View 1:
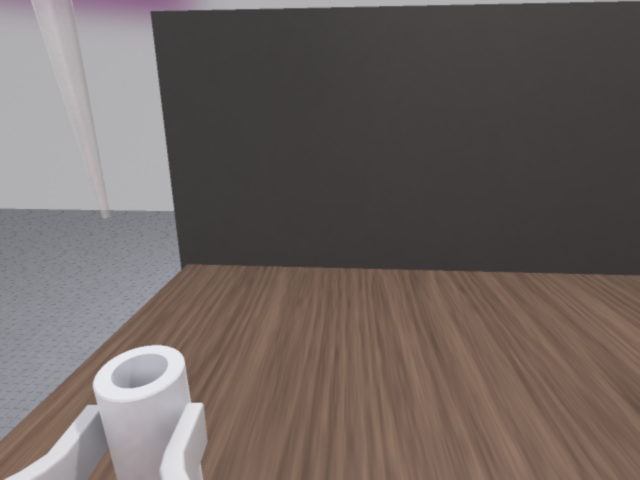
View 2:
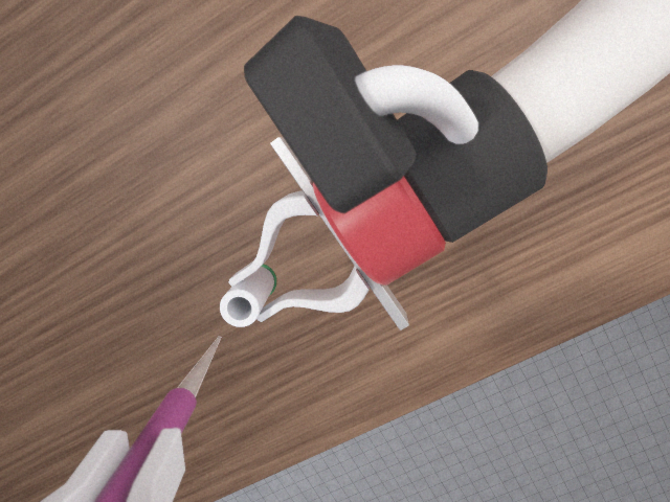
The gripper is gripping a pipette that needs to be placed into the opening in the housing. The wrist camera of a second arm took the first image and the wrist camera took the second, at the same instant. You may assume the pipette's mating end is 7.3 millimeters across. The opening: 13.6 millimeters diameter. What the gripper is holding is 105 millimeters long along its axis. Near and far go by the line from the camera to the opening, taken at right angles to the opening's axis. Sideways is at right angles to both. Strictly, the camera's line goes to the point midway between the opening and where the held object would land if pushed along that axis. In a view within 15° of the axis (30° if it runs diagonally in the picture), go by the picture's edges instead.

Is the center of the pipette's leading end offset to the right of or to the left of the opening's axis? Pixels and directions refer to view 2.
Right
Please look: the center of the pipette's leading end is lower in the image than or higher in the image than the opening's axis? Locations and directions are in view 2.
Higher
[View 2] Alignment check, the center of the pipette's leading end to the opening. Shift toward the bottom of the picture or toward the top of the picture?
Down
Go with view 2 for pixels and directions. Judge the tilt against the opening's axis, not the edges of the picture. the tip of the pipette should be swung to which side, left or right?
right
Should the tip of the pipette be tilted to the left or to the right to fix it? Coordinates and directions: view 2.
The tip should be tilted to the right.
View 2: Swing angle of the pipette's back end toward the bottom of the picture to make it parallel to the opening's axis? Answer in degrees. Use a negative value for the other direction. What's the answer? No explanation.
+1
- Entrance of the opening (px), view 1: (140, 369)
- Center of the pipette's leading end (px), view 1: (106, 217)
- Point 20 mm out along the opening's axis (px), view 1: (126, 301)
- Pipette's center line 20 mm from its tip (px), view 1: (82, 120)
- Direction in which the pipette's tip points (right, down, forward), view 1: [0.02, 0.92, 0.40]
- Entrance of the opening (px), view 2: (239, 308)
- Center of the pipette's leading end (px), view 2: (219, 337)
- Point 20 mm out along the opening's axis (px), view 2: (229, 322)
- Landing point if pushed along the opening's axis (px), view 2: (241, 305)
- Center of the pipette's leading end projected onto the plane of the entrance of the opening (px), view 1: (139, 375)
